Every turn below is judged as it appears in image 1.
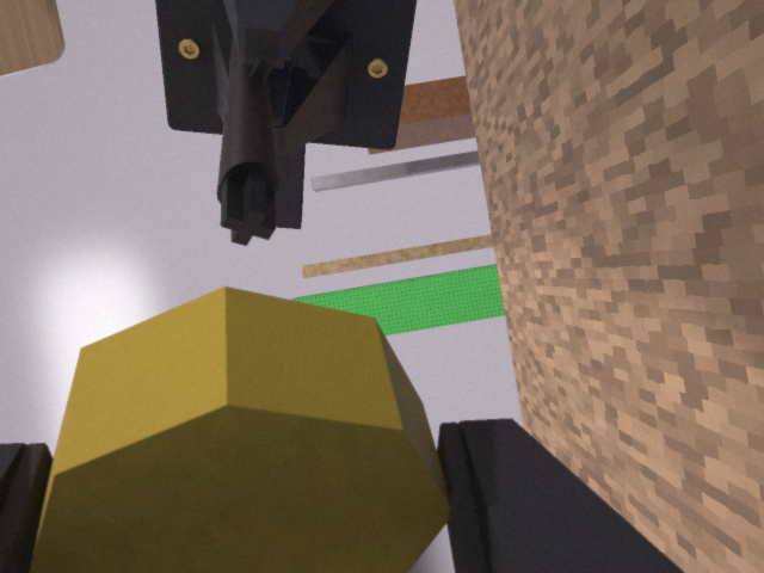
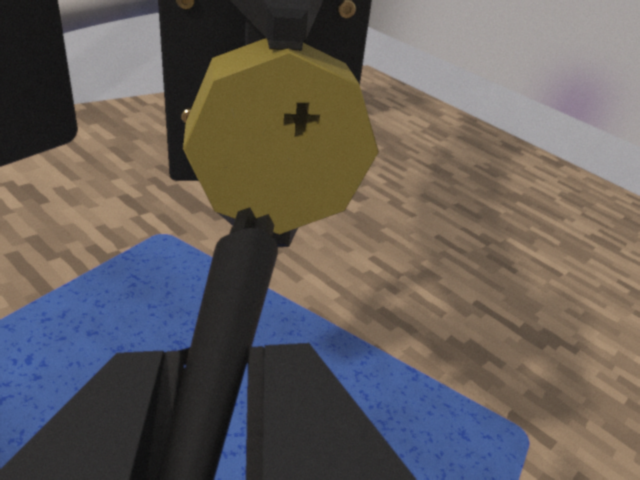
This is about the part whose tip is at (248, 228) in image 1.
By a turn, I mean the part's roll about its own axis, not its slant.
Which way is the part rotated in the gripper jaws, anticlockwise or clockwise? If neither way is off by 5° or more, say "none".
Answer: Clockwise
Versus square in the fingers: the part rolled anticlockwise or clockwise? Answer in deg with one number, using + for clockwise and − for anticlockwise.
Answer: 22.7
